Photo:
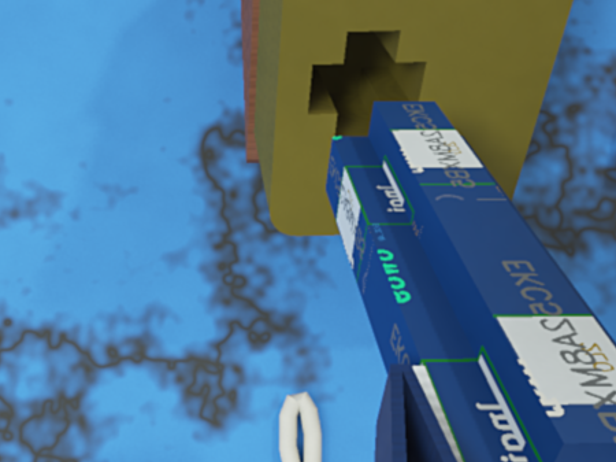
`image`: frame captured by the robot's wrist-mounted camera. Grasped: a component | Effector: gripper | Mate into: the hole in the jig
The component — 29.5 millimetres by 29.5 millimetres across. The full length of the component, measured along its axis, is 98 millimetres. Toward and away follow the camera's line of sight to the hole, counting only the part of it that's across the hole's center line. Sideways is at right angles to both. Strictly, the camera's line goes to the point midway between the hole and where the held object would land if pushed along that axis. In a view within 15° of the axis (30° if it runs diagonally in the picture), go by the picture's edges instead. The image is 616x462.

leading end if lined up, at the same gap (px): (396, 144)
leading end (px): (392, 163)

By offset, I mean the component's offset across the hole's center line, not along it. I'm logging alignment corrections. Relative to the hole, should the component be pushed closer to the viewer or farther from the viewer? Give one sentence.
It should be pushed closer to the viewer.

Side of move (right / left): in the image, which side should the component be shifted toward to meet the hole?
Right

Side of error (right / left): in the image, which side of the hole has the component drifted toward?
Left
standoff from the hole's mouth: 34.5 mm
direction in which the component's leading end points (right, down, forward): [0.00, -0.63, 0.78]
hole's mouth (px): (365, 88)
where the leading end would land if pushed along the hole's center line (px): (362, 105)

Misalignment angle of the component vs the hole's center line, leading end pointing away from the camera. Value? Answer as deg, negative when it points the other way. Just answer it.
0.0
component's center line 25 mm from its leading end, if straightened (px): (421, 218)
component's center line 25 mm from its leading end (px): (421, 218)
